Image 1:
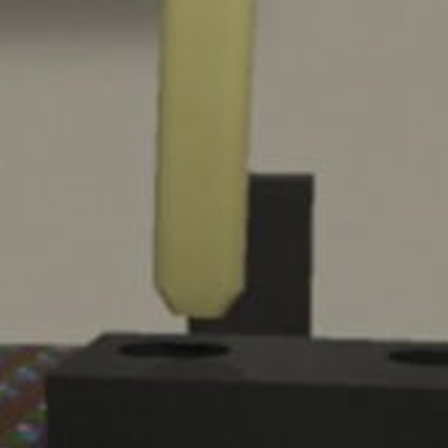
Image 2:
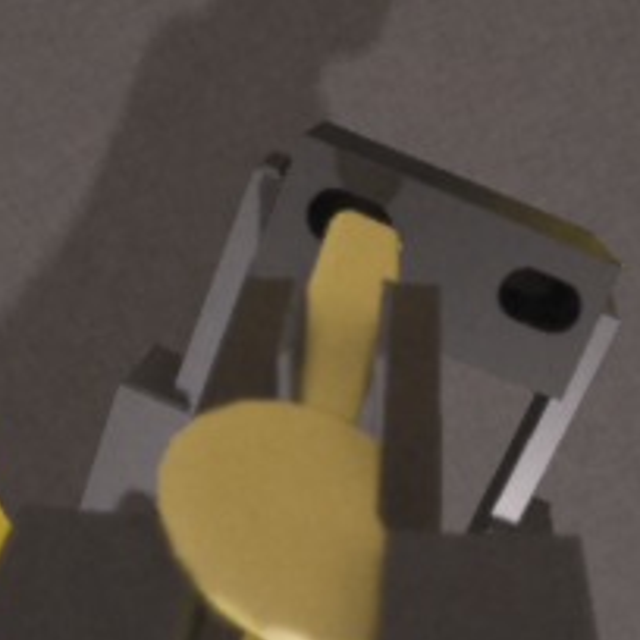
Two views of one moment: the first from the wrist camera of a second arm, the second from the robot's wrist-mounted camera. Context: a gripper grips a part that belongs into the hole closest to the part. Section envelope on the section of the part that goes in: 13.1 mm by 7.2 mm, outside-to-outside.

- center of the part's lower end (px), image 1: (197, 313)
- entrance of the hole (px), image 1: (173, 349)
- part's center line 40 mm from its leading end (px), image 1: (207, 31)
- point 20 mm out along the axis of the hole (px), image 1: (173, 211)
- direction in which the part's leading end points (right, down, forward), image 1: [-0.06, 0.95, 0.30]
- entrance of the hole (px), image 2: (348, 222)
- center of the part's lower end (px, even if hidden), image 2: (365, 232)
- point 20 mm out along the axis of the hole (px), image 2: (340, 240)
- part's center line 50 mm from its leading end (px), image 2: (349, 313)
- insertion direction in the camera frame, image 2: [0.01, -0.14, 0.99]
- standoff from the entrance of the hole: 5.4 mm
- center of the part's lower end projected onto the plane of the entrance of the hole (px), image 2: (366, 228)
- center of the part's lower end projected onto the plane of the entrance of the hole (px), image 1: (197, 350)

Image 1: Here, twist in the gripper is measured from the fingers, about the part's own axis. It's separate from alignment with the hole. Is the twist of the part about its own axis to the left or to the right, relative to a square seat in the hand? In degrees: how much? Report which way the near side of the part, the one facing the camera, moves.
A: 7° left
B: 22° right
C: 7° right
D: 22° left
D

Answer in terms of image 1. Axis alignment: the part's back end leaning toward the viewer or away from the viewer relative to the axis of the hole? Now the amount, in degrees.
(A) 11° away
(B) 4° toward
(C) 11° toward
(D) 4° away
B

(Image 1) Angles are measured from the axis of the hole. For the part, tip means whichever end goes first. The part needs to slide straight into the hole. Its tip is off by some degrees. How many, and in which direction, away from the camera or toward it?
4 degrees, away from the camera.

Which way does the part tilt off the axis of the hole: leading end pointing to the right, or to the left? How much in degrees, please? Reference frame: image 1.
left, 1°

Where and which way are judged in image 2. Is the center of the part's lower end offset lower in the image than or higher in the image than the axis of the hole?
lower

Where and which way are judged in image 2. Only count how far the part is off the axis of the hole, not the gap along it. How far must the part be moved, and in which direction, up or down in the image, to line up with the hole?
1.1 mm up

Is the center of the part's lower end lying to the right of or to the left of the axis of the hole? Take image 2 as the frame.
right

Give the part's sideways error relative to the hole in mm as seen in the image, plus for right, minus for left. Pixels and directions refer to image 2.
+3.3 mm
